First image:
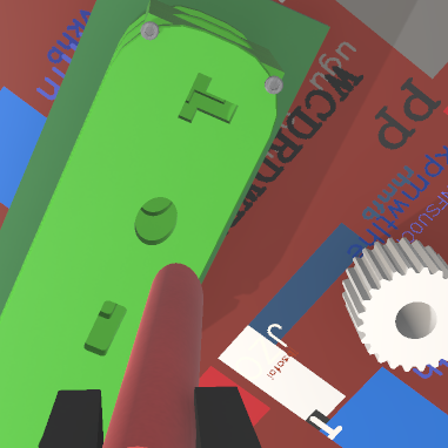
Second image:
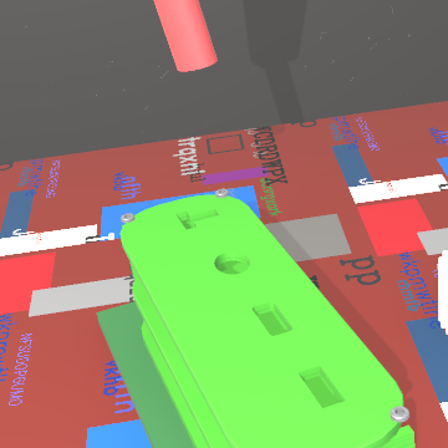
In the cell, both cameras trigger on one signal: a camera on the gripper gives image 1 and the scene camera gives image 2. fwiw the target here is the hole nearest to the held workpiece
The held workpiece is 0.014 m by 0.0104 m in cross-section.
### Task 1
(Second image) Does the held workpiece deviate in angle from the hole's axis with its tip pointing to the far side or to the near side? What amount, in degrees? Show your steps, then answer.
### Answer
If it were straight, the held workpiece would be seen about 71° from end-on
It's seen about 78° from end-on
Its tail end leans 78 - 71 = 7° to the far side, so its tip points to the near side
=> 7° to the near side
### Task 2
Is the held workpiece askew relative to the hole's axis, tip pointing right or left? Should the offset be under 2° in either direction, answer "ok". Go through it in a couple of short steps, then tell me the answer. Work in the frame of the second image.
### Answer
Tip at (197, 64)
10 mm back along its center line: (186, 30)
If it were straight, that would be at (192, 30)
The difference has a component of 6.0 px left
At about 3.57 px/mm, that's 6.0 / 3.57 = 1.7 mm
Its tail end leans asin(1.7 / 10) = 10° that way, so its tip points right
=> Right
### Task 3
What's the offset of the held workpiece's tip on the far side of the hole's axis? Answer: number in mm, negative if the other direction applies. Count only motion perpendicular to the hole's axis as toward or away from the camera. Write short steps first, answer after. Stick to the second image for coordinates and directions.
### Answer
The second image: tip at (197, 64), hole at (232, 262)
The first image: tip at (176, 298), hole at (156, 221)
Let g be the gap along the axis, d the offset away from the second image's camera, and s the offset to the right in the second image
s ≈ -1.3 mm
In the second image it looks 57.4 mm out along the axis: 0.86 g + 0.51 d = 57.4
In the first image it looks 14.7 mm out along the axis: 0.37 g - 0.75 d + 0.55 s = 14.7
Solving: g = 61.1 mm, d = 9.6 mm
=> 9.6
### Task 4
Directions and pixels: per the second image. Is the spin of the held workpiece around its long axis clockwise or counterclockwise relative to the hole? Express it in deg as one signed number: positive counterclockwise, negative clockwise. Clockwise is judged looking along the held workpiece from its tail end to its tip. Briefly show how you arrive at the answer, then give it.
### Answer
Across its tip, its midline runs from (184, 71) to (210, 58)
Matched to the hole, that would run from (180, 71) to (213, 58)
So it's rolled about 25° counterclockwise
=> 25
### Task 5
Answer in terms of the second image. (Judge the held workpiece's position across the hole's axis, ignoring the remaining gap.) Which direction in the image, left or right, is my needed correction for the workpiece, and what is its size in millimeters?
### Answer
Right, 1.3 mm
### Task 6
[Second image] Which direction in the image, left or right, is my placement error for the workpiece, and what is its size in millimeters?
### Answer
Left, 1.3 mm
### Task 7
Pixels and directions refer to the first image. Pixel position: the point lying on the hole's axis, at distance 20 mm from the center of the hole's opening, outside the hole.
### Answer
(155, 251)
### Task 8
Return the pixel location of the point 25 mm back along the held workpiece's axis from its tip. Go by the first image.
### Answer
(169, 338)
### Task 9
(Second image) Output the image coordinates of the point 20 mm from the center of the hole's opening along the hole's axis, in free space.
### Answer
(223, 206)
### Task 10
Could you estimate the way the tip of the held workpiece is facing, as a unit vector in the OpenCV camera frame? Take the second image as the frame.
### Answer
[0.27, 0.85, 0.45]
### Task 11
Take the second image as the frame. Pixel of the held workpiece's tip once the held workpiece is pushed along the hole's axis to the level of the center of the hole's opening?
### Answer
(225, 248)
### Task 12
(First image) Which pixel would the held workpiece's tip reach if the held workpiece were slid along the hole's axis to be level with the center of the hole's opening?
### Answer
(173, 193)
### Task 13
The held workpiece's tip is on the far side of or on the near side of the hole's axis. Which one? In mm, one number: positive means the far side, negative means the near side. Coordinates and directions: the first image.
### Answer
-8.1
